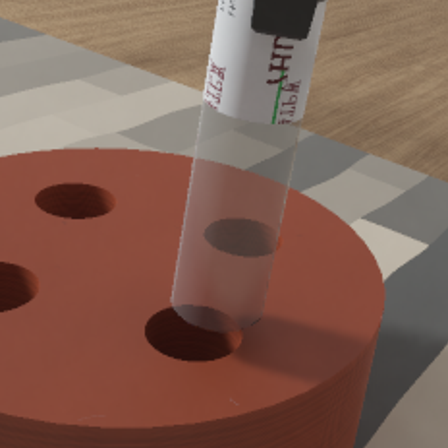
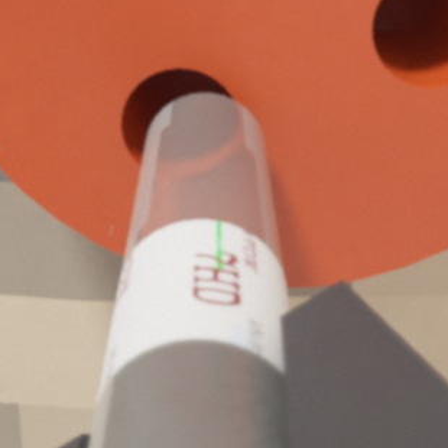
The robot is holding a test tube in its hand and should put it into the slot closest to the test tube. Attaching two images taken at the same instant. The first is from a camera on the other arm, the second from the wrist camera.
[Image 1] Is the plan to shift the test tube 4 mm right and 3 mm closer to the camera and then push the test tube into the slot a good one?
No. That move goes the wrong way. Move the test tube 4 mm left and 3 mm closer to the camera. Then guide it straight in.
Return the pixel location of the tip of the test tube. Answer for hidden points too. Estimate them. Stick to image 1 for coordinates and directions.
[217, 307]
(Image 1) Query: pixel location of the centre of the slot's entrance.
[194, 331]
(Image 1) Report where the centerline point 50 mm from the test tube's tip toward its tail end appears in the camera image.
[256, 88]
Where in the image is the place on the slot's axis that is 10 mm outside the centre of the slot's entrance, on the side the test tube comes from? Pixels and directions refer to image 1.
[199, 291]
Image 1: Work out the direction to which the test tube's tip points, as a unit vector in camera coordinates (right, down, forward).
[-0.21, 0.92, 0.34]
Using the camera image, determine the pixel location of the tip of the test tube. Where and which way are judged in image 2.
[205, 147]
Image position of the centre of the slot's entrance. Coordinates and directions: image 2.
[180, 125]
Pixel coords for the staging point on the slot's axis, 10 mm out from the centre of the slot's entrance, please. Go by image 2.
[177, 146]
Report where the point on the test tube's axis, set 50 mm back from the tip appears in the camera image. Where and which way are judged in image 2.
[202, 311]
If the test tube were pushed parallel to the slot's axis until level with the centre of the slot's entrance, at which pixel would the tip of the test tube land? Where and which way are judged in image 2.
[205, 137]
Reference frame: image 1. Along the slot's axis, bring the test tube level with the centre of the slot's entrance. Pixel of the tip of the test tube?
[214, 327]
